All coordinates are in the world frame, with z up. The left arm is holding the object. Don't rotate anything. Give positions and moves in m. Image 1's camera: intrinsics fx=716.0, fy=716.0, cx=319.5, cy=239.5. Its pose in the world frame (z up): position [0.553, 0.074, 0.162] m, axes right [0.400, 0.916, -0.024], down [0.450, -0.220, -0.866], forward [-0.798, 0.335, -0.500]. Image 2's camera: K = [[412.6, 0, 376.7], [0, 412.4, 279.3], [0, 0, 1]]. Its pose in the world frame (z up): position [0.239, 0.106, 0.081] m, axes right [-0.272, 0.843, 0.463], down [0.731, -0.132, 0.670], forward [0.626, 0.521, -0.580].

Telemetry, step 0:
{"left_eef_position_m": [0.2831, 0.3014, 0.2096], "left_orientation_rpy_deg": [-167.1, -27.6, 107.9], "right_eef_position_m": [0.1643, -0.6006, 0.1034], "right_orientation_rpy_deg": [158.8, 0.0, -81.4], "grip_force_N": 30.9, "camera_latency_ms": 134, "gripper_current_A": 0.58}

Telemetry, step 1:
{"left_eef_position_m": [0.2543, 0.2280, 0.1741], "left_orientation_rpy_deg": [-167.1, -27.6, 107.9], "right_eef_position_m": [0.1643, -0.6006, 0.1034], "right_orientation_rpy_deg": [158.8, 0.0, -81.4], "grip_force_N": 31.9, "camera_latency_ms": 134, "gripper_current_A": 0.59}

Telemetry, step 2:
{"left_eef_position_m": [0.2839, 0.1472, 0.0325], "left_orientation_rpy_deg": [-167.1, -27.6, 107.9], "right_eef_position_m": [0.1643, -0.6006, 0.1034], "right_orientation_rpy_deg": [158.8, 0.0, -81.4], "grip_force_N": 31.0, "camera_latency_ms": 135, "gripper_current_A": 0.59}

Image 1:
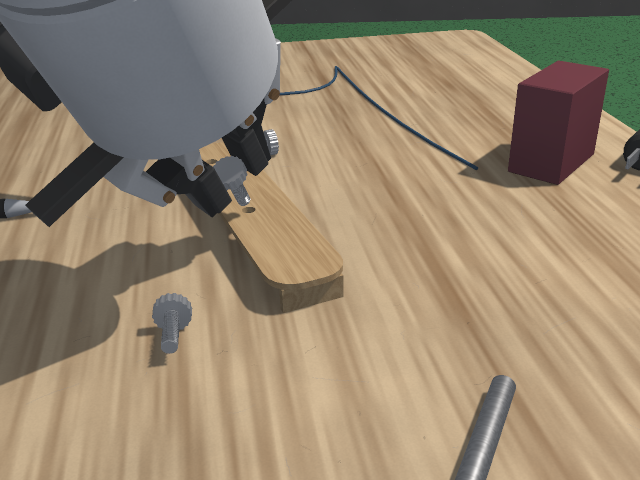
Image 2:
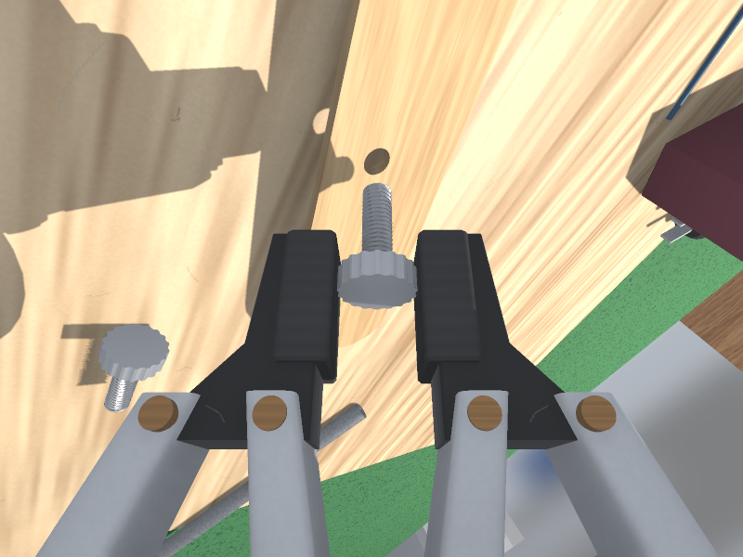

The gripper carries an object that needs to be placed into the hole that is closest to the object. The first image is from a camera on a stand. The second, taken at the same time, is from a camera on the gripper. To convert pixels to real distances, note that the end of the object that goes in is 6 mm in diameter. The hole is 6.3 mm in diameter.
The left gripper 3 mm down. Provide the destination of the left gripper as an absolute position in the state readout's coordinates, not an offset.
[0.2839, 0.1472, 0.0295]

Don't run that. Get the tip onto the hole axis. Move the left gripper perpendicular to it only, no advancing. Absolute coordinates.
[0.2808, 0.1498, 0.0325]
